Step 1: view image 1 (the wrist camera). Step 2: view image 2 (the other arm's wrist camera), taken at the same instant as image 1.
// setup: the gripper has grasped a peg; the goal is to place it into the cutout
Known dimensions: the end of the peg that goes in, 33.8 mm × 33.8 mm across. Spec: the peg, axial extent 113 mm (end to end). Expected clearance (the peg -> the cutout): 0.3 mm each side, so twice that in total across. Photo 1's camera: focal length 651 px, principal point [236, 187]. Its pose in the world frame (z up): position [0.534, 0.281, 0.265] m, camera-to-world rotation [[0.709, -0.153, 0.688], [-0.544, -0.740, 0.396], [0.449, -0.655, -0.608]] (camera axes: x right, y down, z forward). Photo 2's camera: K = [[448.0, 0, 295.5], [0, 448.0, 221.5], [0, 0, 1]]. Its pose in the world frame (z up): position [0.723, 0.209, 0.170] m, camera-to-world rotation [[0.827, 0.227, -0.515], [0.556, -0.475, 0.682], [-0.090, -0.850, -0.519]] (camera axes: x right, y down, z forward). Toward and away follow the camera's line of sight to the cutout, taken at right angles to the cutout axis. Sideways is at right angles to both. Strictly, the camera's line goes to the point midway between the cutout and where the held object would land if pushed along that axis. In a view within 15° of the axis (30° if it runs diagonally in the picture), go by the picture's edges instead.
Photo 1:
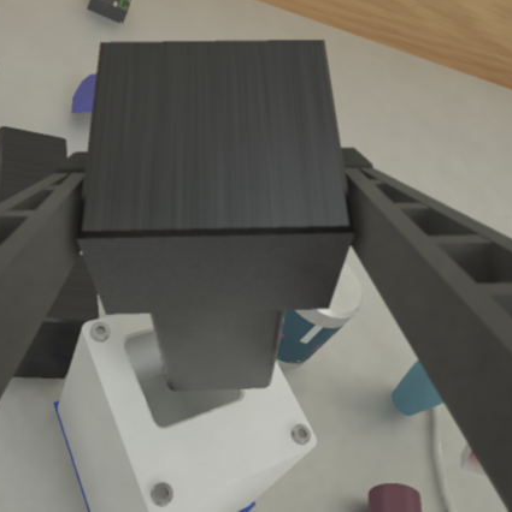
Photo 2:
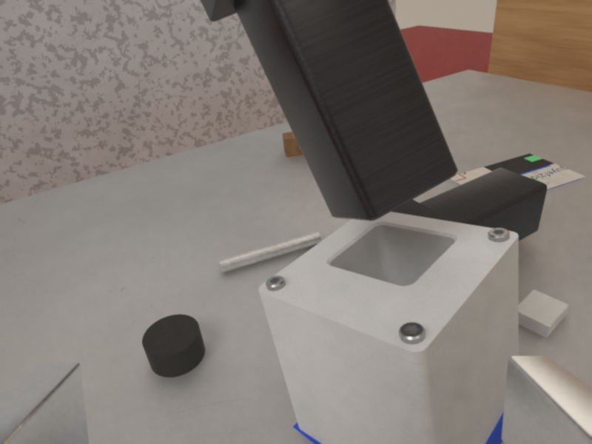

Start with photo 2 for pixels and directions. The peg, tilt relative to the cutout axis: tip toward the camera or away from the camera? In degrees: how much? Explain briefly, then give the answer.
If it were straight, the peg would be seen about 66° from end-on
It's seen about 79° from end-on
Its back end leans 79 - 66 = 13° away from the camera, so its tip points toward the camera
=> Toward, 13°
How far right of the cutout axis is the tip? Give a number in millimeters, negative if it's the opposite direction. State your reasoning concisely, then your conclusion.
Tip at [391, 197], cutout at [391, 249]
Gap along the axis ≈ 22.7 mm
Pushed straight in, it lands at [399, 256]
Its miss has a component of 7.2 px right
Scale that way ≈ 2.85 px/mm
Offset = 7.2 / 2.85 = 2.5 mm
=> +2.5
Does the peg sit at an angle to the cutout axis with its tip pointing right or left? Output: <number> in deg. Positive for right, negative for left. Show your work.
Tip at [391, 197]
50 mm back along its center line: [328, 54]
If it were straight, that would be at [370, 38]
The difference has a component of 45.5 px left
At about 3.39 px/mm, that's 45.5 / 3.39 = 13.4 mm
Its back end leans asin(13.4 / 50) = 16° that way, so its tip points right
=> +16
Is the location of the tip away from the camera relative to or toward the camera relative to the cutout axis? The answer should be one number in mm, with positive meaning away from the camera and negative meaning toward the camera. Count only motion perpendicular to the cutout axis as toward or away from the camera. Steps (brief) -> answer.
Photo 2: tip at [391, 197], cutout at [391, 249]
Photo 1: tip at [218, 340], cutout at [183, 367]
Let g be the gap along the axis, d the offset away from photo 2's camera, and s the offset to the right in photo 2
s ≈ 2.5 mm
In photo 2 it looks 17.1 mm out along the axis: 0.87 g + 0.5 d = 17.1
In photo 1 it looks 5.3 mm across the axis (right is positive): -1.0 d + 0.04 s = 5.3
Solving: g = 22.6 mm, d = -5.2 mm
=> -5.2
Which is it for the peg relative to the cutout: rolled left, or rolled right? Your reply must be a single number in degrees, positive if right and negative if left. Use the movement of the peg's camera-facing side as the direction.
-24
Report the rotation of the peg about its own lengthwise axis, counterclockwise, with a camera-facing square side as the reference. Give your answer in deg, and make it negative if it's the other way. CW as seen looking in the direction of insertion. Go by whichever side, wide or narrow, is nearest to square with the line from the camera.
+26
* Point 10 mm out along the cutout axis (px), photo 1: [191, 354]
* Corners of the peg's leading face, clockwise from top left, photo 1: [172, 297], [263, 295], [268, 386], [169, 389]
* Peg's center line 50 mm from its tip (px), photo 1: [217, 273]
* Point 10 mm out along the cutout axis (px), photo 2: [387, 225]
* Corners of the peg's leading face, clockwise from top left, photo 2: [334, 217], [405, 179], [458, 173], [373, 221]
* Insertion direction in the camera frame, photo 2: [0.21, 0.89, 0.41]
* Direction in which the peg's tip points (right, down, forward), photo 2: [0.43, 0.89, 0.16]
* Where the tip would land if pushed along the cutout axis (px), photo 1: [199, 370]
